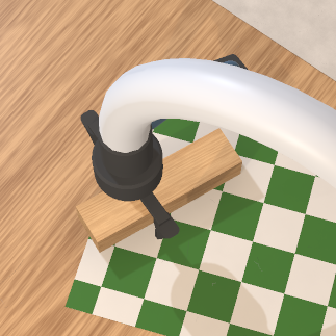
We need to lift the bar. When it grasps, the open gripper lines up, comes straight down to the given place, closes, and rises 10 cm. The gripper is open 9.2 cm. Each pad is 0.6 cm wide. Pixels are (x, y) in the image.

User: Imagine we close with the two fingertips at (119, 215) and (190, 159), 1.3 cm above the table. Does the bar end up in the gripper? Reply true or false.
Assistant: false
